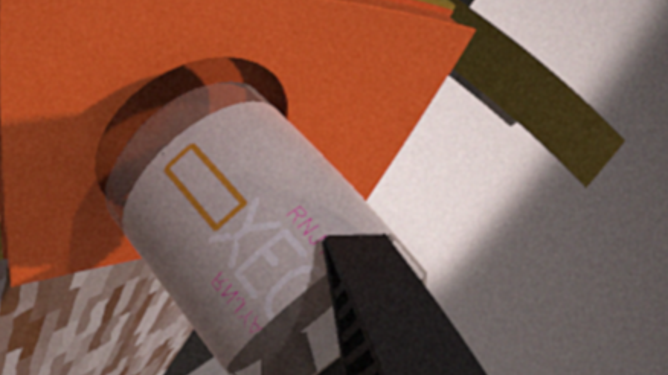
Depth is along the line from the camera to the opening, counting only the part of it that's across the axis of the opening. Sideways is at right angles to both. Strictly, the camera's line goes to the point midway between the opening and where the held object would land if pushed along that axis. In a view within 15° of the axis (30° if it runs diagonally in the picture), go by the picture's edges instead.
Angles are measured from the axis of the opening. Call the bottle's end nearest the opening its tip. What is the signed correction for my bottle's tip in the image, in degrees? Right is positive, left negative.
9°
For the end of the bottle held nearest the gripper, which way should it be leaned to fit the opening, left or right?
left
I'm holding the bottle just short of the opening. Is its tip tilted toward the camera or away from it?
Toward the camera.
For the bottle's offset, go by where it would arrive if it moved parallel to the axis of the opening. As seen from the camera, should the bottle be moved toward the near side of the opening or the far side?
far
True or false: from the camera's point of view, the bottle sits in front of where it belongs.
True
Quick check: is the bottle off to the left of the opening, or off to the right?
It's off to the left.
